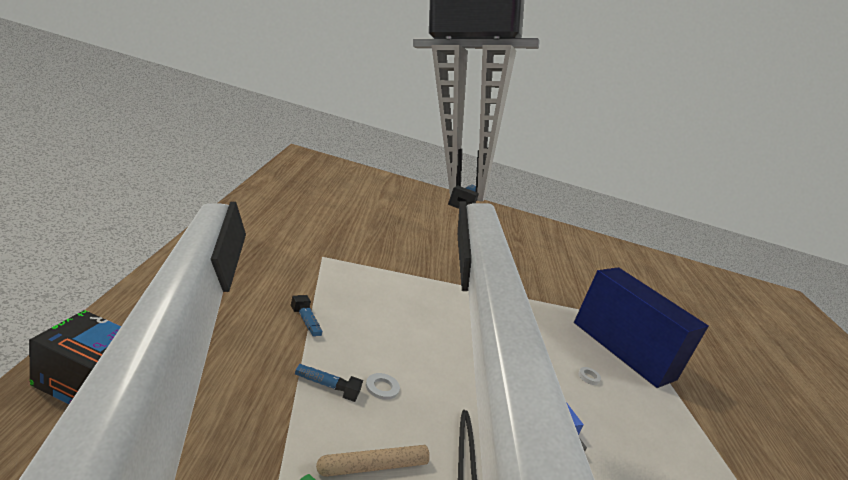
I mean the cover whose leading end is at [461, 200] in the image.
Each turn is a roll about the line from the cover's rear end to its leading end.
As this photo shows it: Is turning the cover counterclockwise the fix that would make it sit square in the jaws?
yes
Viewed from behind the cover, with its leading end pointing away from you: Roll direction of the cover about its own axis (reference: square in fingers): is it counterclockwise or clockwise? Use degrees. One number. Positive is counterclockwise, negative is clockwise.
16
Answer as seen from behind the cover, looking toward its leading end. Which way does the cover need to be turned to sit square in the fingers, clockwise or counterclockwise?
clockwise
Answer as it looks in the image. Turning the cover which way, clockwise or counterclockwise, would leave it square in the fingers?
counterclockwise
